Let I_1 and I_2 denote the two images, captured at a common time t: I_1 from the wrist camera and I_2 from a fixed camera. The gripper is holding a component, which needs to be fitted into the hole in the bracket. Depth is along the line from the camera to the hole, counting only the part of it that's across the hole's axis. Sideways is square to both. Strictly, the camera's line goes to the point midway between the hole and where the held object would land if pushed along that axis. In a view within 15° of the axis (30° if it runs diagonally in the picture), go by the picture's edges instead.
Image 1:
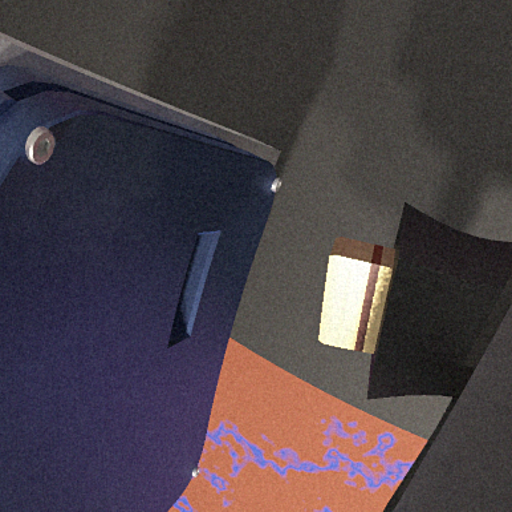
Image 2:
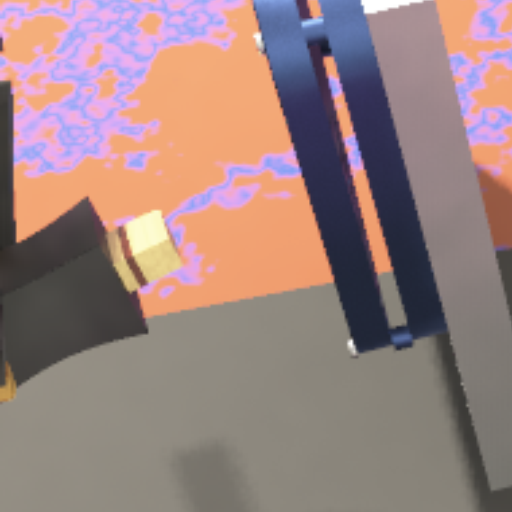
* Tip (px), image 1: [326, 291]
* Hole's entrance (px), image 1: [192, 288]
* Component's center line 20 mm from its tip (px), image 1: [421, 311]
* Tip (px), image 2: [171, 236]
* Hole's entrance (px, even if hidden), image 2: [306, 166]
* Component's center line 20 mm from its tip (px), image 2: [81, 280]
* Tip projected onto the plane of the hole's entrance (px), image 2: [314, 202]
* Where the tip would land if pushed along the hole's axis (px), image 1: [205, 231]
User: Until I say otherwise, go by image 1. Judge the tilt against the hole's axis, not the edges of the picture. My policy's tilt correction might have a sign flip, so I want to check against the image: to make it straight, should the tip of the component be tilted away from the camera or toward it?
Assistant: The tip should be tilted away from the camera.
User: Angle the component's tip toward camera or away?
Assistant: away
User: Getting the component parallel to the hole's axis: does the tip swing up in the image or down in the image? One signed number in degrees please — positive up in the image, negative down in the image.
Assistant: 12
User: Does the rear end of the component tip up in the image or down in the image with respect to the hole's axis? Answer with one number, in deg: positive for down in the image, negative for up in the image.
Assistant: -12
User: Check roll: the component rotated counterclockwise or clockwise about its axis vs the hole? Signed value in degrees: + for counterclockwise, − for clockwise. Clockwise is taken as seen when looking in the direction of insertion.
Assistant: 26
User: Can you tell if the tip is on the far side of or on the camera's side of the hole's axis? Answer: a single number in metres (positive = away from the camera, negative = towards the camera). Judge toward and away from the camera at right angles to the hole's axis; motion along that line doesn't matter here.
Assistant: -0.007
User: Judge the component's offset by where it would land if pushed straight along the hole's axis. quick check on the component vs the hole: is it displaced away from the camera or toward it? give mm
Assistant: toward the camera, 7 mm
